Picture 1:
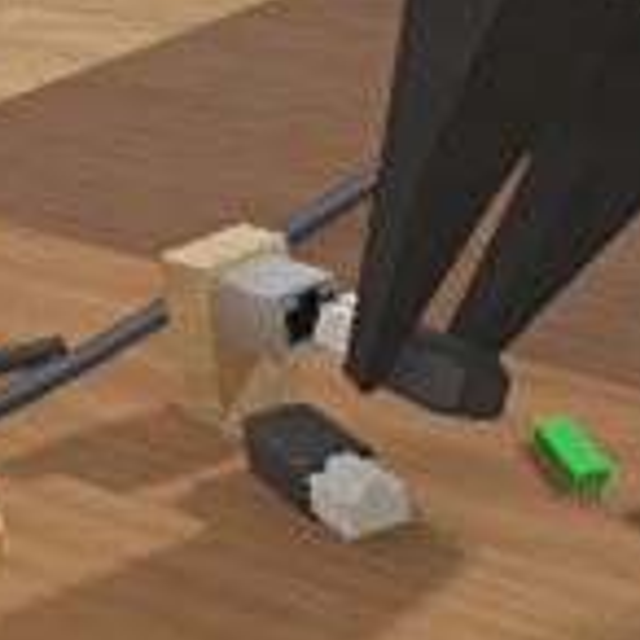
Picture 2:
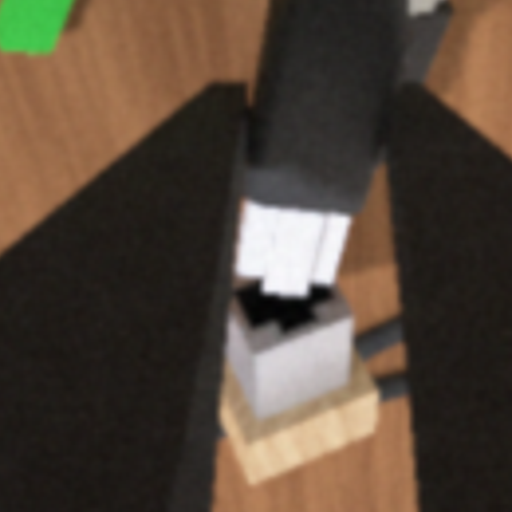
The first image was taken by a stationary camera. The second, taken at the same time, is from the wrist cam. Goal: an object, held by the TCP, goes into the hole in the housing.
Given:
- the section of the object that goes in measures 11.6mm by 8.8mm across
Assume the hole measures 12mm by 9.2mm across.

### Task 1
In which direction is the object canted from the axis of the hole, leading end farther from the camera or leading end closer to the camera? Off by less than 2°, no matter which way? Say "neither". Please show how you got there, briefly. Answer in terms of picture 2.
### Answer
If it were straight, the object would be seen about 35° from end-on
It's seen about 40° from end-on
Its rear end leans 40 - 35 = 5° farther from the camera, so its leading end points closer to the camera
Answer: closer
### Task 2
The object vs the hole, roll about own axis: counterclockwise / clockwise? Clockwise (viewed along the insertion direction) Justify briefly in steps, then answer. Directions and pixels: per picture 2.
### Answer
Across its leading end, its midline runs from (238, 254) to (330, 263)
Matched to the hole, that would run from (241, 269) to (326, 247)
So it's rolled about 25° clockwise
Answer: clockwise
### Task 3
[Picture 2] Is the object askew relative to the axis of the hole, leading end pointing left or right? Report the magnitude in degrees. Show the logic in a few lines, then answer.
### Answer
Leading end at (284, 258)
30 mm back along its center line: (324, 82)
If it were straight, that would be at (279, 94)
The difference has a component of 45.5 px right
At about 9.41 px/mm, that's 45.5 / 9.41 = 4.8 mm
Its rear end leans asin(4.8 / 30) = 9° that way, so its leading end points left
Answer: left, 9°
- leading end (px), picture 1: (344, 325)
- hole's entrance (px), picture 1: (310, 319)
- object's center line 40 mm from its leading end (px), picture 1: (463, 385)
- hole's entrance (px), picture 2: (283, 294)
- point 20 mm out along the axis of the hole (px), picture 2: (280, 200)
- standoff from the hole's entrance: 9.4 mm
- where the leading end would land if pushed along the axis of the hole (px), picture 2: (285, 300)
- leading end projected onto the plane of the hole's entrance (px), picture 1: (310, 314)
